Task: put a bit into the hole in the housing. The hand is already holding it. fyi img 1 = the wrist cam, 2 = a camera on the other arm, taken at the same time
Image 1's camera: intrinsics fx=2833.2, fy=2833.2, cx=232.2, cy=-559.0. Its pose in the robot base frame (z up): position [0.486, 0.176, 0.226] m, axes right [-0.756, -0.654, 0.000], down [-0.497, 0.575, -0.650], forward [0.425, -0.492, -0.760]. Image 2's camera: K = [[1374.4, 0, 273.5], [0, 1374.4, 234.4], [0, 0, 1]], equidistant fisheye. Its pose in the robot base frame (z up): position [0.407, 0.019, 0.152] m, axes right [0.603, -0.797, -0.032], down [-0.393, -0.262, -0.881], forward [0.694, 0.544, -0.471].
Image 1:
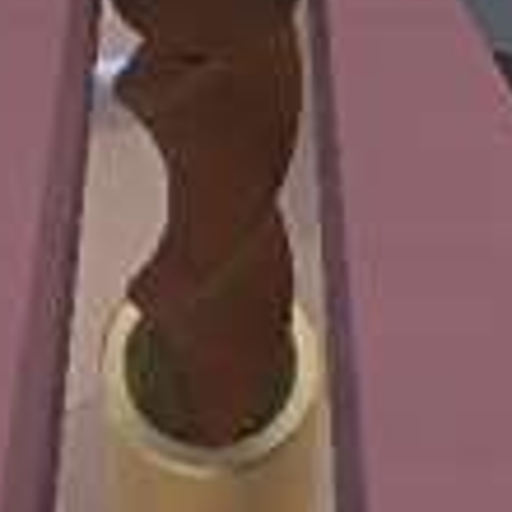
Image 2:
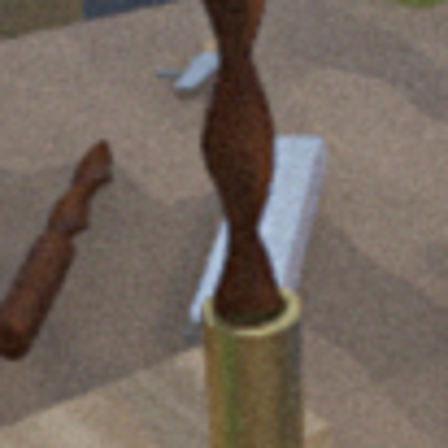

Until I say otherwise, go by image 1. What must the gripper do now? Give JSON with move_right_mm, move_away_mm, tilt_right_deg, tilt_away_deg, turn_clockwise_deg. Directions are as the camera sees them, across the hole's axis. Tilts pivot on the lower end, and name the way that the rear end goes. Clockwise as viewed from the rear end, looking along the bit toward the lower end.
{"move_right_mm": 0.0, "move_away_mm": 0.6, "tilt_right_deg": 0, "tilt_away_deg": 0, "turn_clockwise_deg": 0}
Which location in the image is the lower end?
(211, 371)
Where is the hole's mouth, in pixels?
(210, 362)
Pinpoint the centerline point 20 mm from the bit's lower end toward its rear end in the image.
(209, 231)
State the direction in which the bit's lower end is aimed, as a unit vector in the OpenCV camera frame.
[0.00, 0.65, 0.76]
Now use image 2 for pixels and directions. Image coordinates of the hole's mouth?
(250, 305)
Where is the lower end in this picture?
(246, 304)
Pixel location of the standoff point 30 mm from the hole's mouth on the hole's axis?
(241, 105)
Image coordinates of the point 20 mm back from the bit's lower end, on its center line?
(239, 175)
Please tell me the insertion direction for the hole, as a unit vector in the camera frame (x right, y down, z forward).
[0.03, 0.88, 0.47]
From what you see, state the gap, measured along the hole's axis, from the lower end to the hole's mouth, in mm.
0
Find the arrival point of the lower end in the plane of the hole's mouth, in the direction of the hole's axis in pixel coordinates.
(246, 305)
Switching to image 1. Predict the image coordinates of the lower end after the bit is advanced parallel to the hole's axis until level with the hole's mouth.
(211, 372)
